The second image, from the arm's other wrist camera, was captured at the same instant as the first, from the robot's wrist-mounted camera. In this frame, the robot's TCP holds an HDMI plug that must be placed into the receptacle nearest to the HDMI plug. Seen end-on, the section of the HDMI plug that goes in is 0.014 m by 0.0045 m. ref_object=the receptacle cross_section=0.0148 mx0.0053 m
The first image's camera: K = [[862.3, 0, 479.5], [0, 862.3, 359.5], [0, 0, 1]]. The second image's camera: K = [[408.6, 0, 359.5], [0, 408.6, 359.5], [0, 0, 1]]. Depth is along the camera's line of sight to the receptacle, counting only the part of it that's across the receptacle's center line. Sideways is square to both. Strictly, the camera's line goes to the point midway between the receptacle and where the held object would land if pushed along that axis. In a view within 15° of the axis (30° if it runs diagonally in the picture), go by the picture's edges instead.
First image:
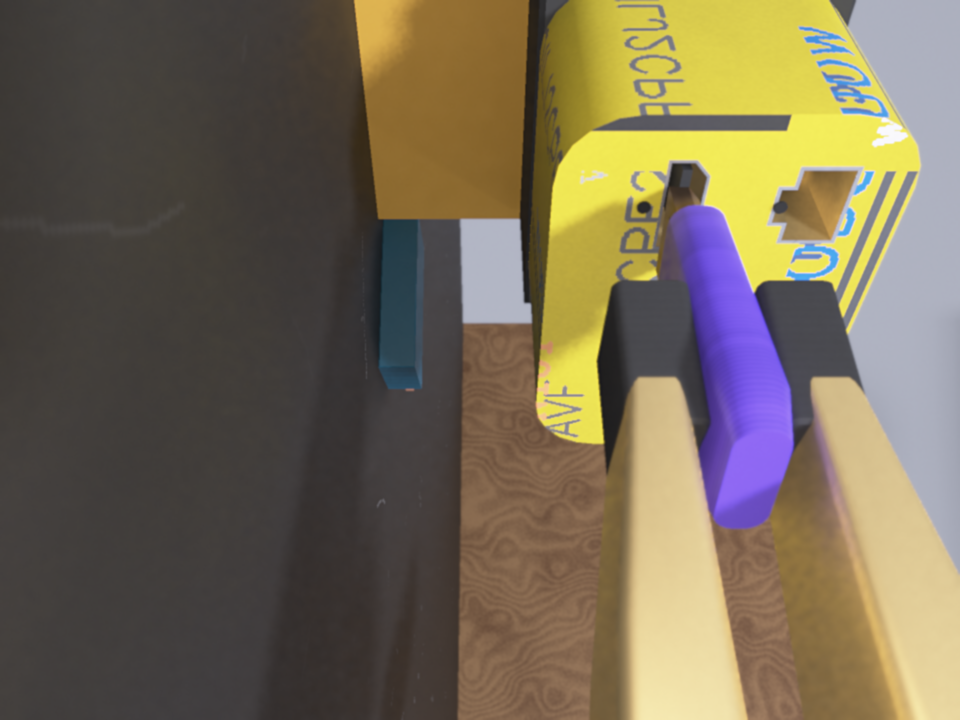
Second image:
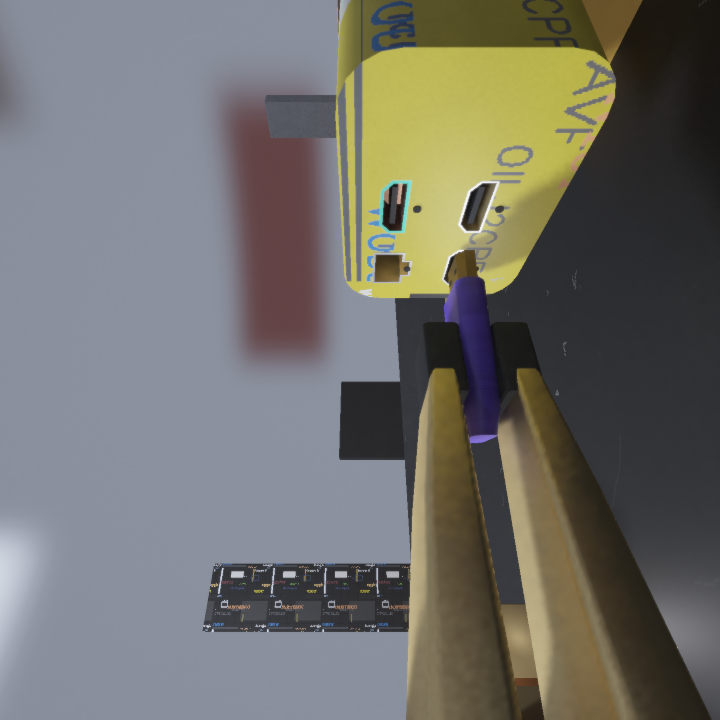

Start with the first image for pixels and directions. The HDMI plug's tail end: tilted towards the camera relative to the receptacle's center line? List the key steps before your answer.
Tip at (677, 229)
30 mm back along its center line: (717, 367)
If it were straight, that would be at (715, 388)
The difference has a component of 18.9 px towards the camera
At about 5.33 px/mm, that's 18.9 / 5.33 = 3.5 mm
Its tail end leans asin(3.5 / 30) = 7° that way, so its tip points away from the camera
Final answer: Yes
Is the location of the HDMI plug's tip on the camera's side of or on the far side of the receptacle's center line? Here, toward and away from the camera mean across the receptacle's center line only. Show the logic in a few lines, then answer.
The first image: tip at (677, 229), receptacle at (681, 206)
The second image: tip at (459, 263), receptacle at (456, 268)
Let g be the gap along the axis, d the offset away from the first image's camera, and s the offset to the right in the first image
s ≈ -1.3 mm
In the first image it looks 2.9 mm out along the axis: 0.64 g + 0.77 d + 0.01 s = 2.9
In the second image it looks -1.1 mm out along the axis: 0.8 g - 0.6 d + 0.04 s = -1.1
Solving: g = 0.9 mm, d = 3.0 mm
Final answer: Far side
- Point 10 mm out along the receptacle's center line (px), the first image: (693, 253)
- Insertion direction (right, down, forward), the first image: [0.00, -0.74, 0.67]
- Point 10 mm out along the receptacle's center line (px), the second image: (459, 298)
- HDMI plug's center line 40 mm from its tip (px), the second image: (474, 407)
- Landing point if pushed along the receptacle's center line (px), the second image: (459, 261)
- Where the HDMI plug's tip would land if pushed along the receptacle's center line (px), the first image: (676, 224)
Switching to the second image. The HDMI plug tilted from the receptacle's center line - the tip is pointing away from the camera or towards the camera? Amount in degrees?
Towards, 7°
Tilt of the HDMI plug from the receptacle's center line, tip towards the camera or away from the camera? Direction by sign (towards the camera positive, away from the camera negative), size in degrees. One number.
7
